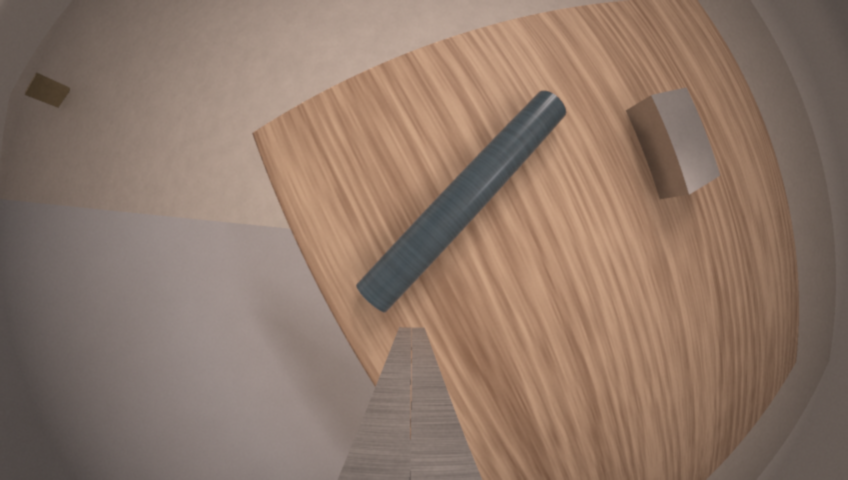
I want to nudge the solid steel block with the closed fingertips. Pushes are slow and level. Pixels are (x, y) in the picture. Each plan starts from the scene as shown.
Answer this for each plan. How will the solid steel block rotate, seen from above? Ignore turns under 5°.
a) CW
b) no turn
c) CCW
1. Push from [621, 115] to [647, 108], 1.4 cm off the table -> a
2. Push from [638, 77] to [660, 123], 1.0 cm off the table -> b
